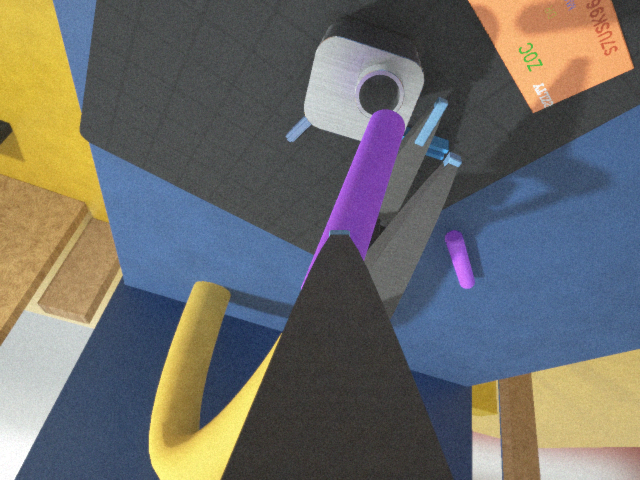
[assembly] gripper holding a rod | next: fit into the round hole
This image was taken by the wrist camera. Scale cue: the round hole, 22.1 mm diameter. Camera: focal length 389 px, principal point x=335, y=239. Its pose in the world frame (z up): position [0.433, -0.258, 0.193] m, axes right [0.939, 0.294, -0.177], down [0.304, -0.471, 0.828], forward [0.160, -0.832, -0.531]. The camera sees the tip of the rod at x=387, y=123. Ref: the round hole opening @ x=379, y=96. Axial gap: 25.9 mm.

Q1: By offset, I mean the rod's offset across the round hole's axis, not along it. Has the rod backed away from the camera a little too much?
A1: Yes

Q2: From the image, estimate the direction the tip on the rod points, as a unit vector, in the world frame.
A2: [0.13, -0.04, -0.99]

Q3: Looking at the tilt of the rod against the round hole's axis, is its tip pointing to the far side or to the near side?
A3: Near side

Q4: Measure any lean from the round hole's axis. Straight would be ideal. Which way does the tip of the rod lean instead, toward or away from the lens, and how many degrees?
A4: Toward the lens, 13.0°

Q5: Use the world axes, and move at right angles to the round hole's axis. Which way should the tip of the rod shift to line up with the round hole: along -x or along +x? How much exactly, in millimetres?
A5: -x, 6.0 mm

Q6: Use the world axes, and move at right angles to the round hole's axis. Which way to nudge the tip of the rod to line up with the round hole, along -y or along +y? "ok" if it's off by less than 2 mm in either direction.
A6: +y

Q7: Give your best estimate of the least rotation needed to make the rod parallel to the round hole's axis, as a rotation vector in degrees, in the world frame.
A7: [-17, 6, -3]

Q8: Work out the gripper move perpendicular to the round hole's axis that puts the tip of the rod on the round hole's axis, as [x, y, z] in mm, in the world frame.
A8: [-6.0, 2.6, -1.1]

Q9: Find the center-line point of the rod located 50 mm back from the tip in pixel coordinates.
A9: x=362, y=192

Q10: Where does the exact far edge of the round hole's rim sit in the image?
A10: x=379, y=116

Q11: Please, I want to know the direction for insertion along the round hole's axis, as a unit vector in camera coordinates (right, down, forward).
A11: [0.10, -0.62, 0.78]

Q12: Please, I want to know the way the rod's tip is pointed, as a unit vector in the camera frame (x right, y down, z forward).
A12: [0.29, -0.76, 0.58]

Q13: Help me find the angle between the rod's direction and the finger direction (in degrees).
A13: 25.2°

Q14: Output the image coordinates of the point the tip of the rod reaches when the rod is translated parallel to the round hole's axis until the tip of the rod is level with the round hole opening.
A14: x=387, y=104
